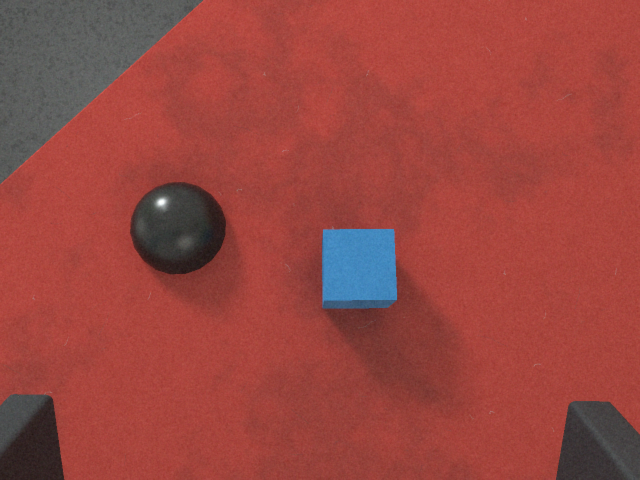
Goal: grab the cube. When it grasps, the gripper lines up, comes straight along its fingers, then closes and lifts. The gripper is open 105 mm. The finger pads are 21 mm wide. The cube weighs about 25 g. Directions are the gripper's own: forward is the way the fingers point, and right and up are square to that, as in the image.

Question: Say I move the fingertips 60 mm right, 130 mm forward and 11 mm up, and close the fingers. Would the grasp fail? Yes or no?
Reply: Yes
